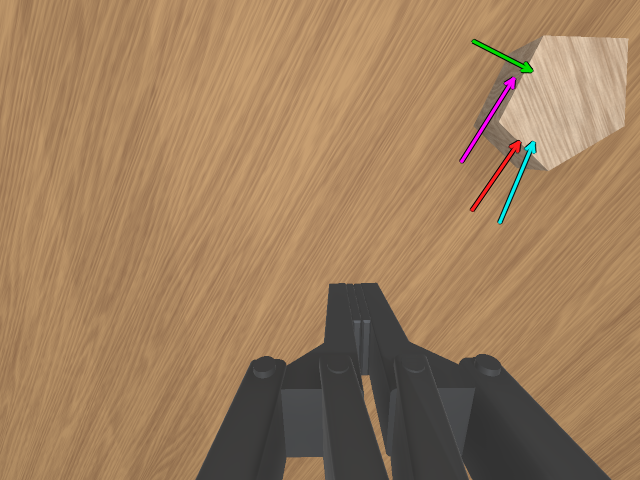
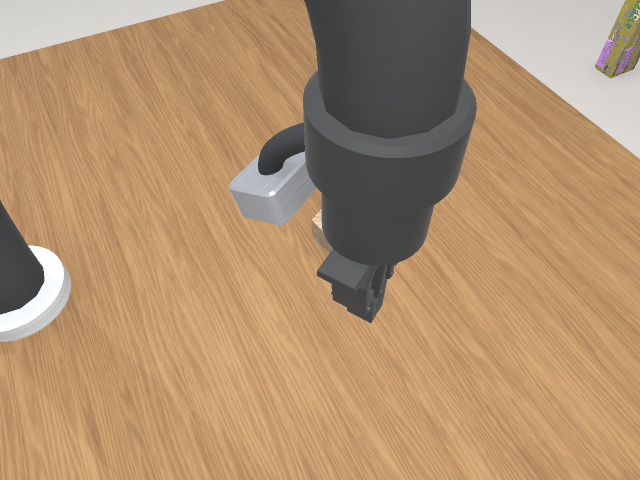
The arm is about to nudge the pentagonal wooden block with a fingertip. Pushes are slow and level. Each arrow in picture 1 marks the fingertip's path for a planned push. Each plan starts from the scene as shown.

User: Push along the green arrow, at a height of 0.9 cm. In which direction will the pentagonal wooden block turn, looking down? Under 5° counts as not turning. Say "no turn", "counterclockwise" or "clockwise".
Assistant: clockwise

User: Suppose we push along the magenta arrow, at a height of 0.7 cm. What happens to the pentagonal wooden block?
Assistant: It slides, and turns clockwise by about 45° (seen from above).
